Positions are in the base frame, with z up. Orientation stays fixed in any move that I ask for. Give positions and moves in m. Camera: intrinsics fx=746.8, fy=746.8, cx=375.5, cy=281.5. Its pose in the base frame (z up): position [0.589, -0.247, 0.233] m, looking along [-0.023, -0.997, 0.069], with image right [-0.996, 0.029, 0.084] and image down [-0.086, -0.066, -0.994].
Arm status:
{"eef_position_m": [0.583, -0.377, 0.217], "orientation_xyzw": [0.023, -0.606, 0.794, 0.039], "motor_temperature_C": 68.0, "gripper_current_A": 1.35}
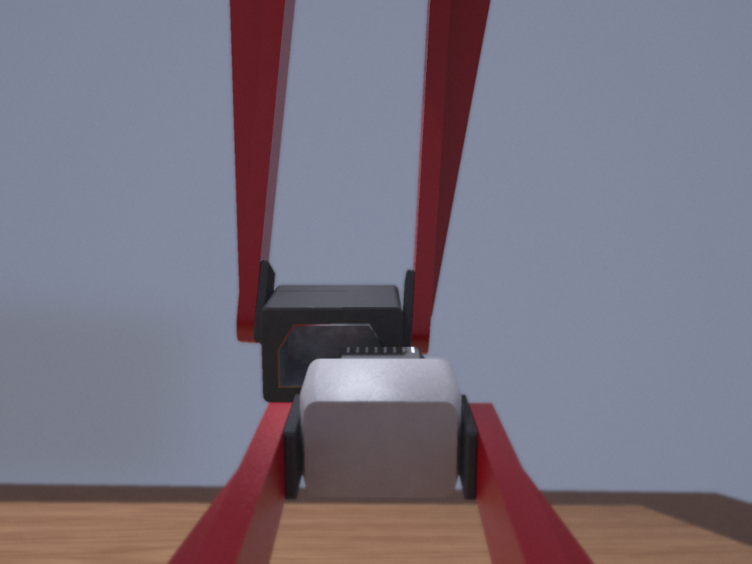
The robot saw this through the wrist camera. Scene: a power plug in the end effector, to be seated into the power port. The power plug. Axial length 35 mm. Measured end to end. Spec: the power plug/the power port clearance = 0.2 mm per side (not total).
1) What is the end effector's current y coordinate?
-0.377 m

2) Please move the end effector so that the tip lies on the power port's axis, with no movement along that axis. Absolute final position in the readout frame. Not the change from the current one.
[0.593, -0.376, 0.219]

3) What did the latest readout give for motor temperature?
68.0 C

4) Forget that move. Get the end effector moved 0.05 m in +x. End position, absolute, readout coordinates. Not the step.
[0.633, -0.377, 0.217]
